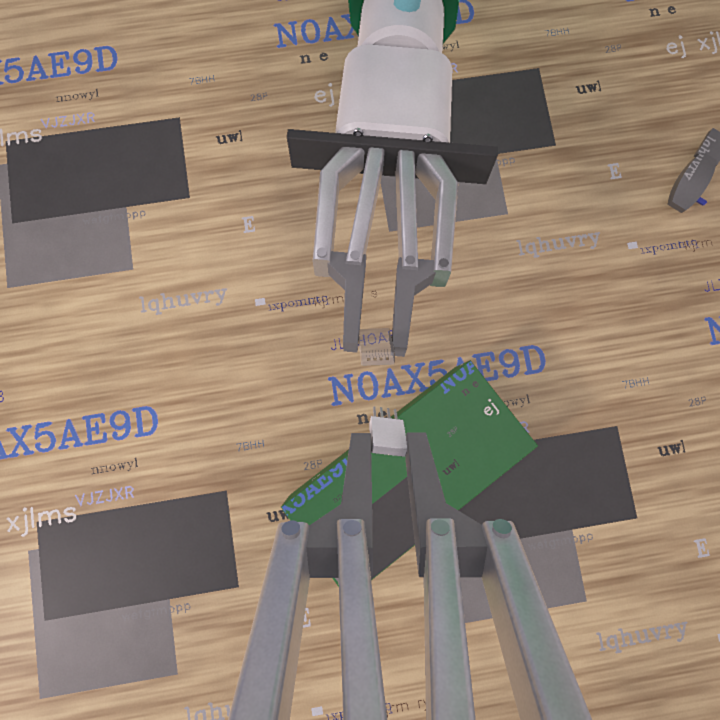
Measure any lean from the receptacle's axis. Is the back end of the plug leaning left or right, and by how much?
Left, 1.6°
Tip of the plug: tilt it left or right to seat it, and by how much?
Left by 1.6°
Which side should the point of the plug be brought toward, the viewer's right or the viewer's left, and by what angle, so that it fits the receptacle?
The viewer's left, 1.6°
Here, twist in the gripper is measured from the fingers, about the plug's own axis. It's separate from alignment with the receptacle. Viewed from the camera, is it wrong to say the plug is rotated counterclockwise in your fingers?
Yes
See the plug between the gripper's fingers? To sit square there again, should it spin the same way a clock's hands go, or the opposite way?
It should spin the opposite way to a clock's hands, by 10.9°.
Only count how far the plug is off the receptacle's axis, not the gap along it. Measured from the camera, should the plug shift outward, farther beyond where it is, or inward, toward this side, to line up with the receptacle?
Inward
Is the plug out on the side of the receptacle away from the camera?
Yes
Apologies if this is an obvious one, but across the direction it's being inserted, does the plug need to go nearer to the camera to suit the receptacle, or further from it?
nearer
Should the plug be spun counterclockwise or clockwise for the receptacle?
Counterclockwise
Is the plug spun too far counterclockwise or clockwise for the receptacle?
Clockwise
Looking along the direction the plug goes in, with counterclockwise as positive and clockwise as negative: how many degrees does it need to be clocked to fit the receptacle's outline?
10.9°
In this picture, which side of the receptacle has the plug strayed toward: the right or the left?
It has strayed toward the left.
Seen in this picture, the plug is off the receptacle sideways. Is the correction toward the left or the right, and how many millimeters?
Toward the right, 0.8 mm
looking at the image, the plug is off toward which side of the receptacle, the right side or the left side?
the left side
